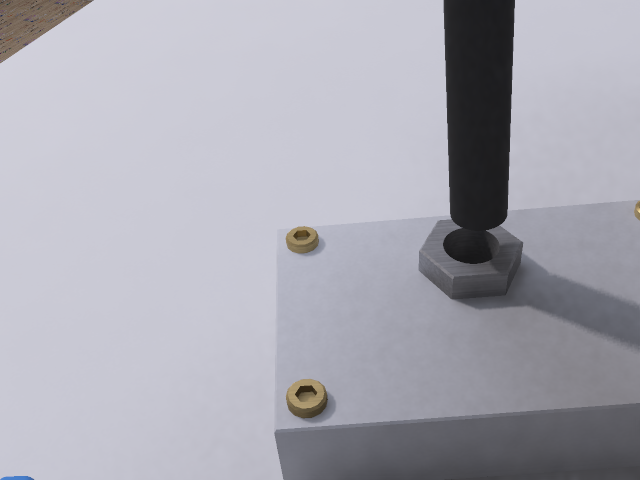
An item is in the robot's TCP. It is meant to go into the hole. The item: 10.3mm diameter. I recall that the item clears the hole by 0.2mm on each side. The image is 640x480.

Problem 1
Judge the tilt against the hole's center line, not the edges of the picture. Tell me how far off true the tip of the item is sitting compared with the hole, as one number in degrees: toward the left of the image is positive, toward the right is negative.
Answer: -4°
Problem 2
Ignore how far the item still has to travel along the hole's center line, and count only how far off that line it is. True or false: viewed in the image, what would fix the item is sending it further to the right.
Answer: False
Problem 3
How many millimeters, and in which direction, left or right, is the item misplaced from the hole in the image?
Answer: 1 mm, right
